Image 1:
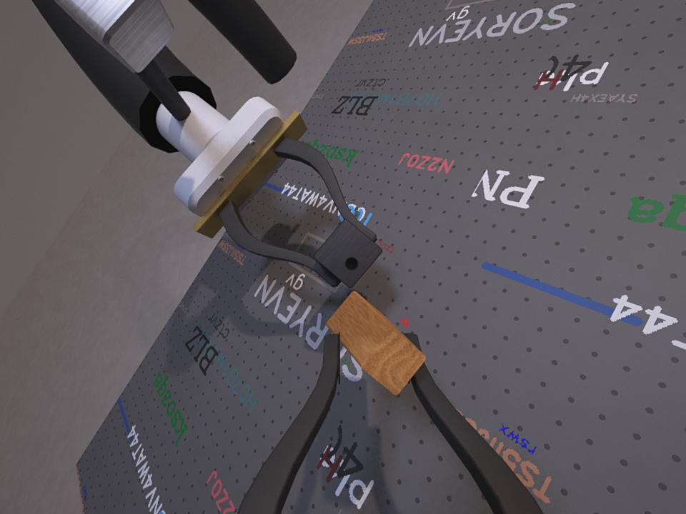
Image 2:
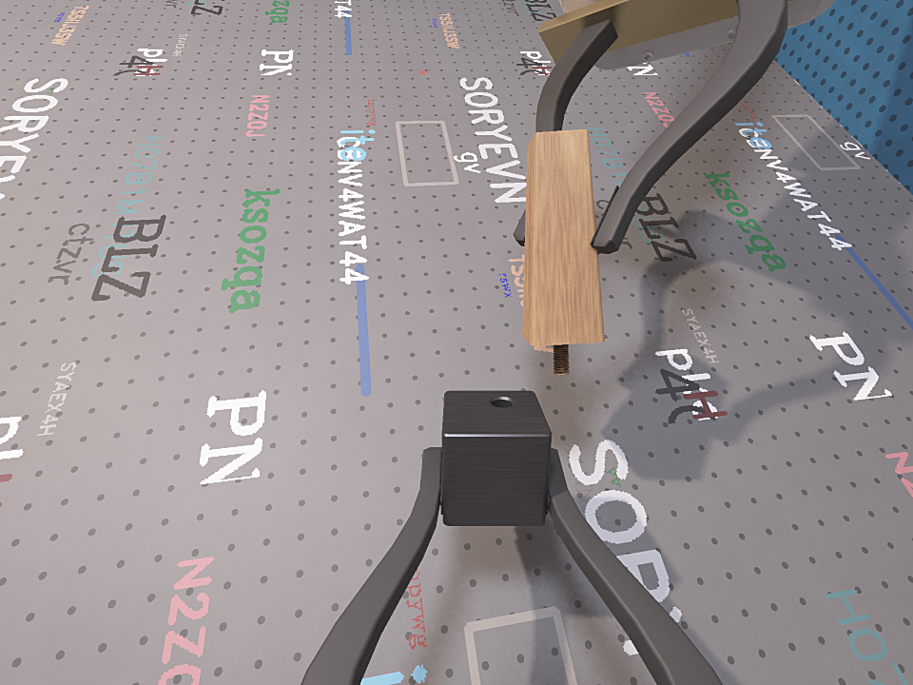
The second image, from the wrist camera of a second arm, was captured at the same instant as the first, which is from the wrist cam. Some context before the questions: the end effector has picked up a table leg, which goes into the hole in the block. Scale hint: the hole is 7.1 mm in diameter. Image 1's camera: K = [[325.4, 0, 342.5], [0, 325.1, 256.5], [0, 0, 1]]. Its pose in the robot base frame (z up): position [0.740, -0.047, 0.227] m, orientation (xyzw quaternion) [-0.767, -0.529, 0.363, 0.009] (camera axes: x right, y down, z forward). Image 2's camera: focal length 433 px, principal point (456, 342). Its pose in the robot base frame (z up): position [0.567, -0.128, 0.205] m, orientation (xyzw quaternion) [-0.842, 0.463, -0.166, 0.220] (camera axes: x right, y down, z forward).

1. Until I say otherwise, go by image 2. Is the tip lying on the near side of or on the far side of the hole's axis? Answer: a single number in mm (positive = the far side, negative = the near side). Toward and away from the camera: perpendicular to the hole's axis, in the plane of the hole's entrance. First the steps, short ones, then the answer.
Tip at (561, 373), hole at (502, 401)
Gap along the axis ≈ 1.8 mm
Pushed straight in, it lands at (561, 377)
Its miss has a component of 28.4 px to the far side
Scale that way ≈ 1.12 px/mm
Offset = 28.4 / 1.12 = 25.4 mm
Answer: 25.4

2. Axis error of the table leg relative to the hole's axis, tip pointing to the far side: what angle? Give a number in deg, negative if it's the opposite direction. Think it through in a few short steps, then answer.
If it were straight, the table leg would be seen about 69° from end-on
It's seen about 77° from end-on
Its rear end leans 77 - 69 = 8° to the far side, so its tip points to the near side
Answer: -8

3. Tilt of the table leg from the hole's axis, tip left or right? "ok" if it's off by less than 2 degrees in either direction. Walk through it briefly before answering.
Tip at (561, 373)
50 mm back along its center line: (558, 237)
If it were straight, that would be at (572, 237)
The difference has a component of 12.7 px left
At about 2.93 px/mm, that's 12.7 / 2.93 = 4.3 mm
Its rear end leans asin(4.3 / 50) = 5° that way, so its tip points right
Answer: right

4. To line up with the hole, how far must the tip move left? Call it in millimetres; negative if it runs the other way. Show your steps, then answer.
Tip at (561, 373), hole at (502, 401)
Gap along the axis ≈ 1.8 mm
Pushed straight in, it lands at (561, 377)
Its miss has a component of 57.3 px right
Scale that way ≈ 2.86 px/mm
Offset = 57.3 / 2.86 = 20.0 mm
Answer: 20.0
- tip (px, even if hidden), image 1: (352, 316)
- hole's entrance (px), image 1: (351, 263)
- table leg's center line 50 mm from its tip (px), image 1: (371, 337)
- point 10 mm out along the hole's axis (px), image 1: (352, 263)
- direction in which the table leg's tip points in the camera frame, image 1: [-0.15, -0.01, 0.99]
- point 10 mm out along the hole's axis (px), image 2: (503, 373)
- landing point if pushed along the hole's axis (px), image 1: (352, 316)

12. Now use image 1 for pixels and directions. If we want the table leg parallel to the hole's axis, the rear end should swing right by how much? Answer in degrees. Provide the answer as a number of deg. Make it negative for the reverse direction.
-9

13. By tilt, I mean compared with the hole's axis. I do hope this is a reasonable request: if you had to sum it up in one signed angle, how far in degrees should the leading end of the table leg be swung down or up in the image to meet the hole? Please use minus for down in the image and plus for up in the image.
-3°

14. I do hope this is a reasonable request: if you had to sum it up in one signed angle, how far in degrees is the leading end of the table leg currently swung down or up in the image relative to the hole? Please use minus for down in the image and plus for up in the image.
+3°
